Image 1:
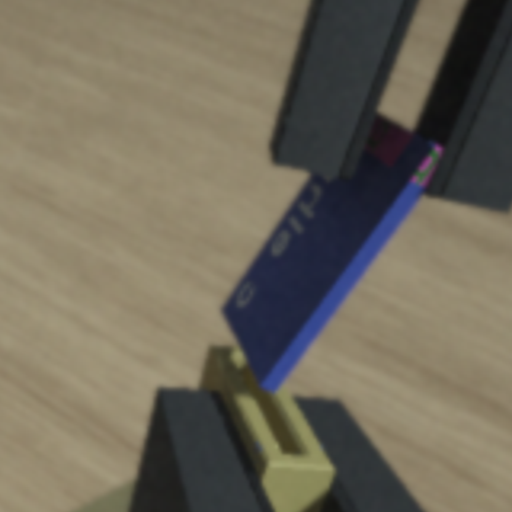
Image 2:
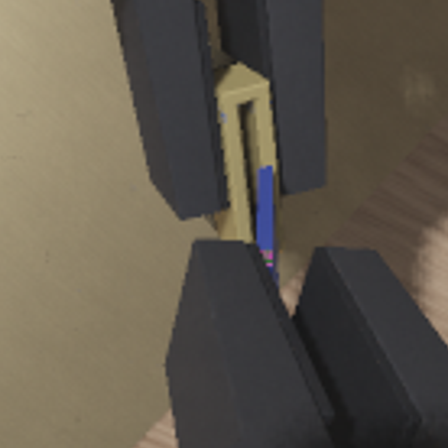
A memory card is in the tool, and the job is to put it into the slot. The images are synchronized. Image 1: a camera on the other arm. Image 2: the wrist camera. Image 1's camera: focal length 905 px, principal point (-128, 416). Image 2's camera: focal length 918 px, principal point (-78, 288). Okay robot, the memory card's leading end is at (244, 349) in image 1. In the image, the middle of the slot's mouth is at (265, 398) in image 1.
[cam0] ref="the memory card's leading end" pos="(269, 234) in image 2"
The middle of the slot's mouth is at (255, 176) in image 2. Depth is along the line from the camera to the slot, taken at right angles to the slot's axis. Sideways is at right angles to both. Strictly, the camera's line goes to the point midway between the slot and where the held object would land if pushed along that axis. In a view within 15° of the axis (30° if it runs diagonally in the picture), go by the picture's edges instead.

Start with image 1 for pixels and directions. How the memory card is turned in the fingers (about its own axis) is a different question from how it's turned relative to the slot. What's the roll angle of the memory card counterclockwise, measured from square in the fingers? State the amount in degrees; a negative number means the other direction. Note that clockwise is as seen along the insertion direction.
15
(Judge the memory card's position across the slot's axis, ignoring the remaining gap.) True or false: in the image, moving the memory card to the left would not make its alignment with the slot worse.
False
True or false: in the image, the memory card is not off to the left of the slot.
False
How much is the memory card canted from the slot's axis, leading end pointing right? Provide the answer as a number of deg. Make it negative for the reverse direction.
-18
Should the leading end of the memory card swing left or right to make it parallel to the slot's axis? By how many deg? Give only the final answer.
18° right
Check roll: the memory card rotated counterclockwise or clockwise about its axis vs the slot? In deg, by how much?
2° clockwise
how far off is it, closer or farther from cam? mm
farther, 9 mm
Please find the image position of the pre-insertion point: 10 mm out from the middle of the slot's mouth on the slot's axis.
(287, 328)
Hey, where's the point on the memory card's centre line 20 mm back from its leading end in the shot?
(337, 216)
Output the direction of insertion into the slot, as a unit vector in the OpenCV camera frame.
[-0.03, 0.84, 0.53]
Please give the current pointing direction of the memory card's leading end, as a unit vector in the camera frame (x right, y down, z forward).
[-0.37, 0.78, 0.50]
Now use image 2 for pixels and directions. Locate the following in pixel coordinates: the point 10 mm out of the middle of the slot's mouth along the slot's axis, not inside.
(277, 197)
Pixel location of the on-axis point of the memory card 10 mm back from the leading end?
(269, 263)
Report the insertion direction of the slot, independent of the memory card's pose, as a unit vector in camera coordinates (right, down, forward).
[-0.01, -0.43, 0.90]
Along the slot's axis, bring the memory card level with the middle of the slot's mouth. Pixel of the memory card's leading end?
(265, 229)
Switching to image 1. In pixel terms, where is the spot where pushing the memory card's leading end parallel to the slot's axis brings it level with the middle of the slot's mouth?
(240, 362)
